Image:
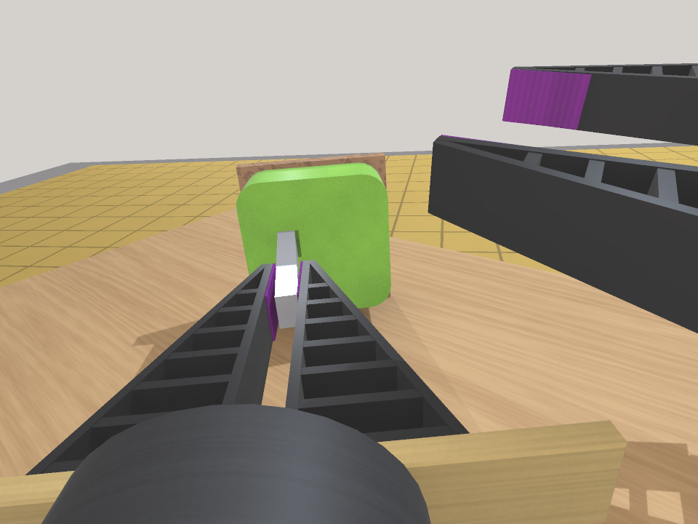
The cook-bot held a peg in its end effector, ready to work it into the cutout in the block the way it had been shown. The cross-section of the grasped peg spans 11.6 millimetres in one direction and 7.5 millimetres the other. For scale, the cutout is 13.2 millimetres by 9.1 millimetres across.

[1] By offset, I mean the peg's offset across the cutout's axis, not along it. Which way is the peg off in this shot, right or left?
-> It's off to the left.
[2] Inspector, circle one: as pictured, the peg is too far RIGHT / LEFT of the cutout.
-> Left
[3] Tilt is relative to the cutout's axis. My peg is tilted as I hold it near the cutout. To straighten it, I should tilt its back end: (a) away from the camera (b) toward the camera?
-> a
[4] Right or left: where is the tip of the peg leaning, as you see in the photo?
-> left
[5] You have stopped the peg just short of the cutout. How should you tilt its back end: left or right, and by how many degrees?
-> Left, 4.5°
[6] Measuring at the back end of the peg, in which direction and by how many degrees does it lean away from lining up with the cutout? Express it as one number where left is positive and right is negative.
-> -4.5°
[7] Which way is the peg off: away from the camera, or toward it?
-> toward
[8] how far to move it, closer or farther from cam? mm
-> farther, 3.0 mm
